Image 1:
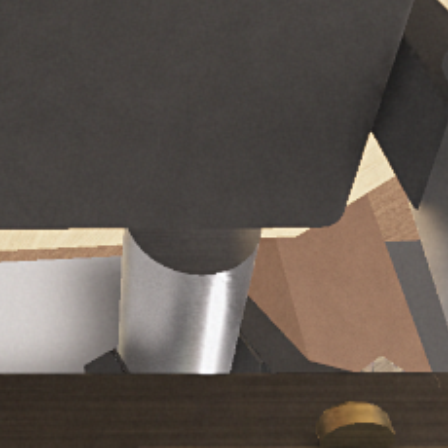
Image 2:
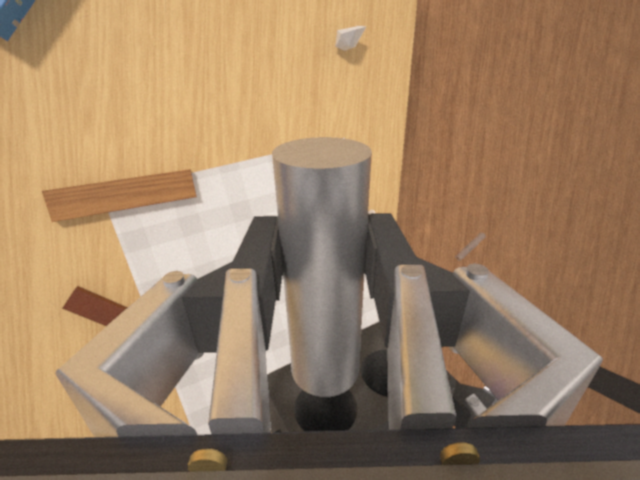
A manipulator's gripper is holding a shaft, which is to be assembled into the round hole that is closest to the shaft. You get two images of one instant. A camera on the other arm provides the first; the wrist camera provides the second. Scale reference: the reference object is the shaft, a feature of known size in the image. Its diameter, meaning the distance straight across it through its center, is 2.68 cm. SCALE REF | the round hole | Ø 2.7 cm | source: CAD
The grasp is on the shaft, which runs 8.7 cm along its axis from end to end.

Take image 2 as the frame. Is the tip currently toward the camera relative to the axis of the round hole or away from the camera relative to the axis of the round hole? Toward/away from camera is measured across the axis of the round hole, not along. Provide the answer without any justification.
Away
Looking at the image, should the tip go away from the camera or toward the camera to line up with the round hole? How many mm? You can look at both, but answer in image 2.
Toward, 2 mm
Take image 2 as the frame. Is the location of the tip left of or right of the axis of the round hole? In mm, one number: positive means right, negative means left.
0
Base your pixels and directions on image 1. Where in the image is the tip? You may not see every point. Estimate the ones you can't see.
[192, 212]
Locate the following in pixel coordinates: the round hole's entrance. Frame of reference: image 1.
[212, 136]
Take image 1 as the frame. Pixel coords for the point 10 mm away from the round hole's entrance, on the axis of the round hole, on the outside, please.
[206, 174]
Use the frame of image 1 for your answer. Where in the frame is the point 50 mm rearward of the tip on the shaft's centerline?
[174, 346]
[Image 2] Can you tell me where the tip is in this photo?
[325, 366]
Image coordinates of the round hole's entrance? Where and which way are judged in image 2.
[325, 407]
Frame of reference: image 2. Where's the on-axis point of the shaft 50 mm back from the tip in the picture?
[323, 263]
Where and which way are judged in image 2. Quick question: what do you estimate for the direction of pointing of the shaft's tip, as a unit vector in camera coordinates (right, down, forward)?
[0.02, 0.85, 0.52]
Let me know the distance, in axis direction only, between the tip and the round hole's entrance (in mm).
24 mm
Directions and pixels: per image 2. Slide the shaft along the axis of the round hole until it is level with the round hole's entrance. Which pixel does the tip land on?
[325, 402]
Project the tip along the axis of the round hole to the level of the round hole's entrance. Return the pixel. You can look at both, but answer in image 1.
[203, 128]
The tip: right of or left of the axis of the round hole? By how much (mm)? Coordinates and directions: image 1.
Left, 2 mm
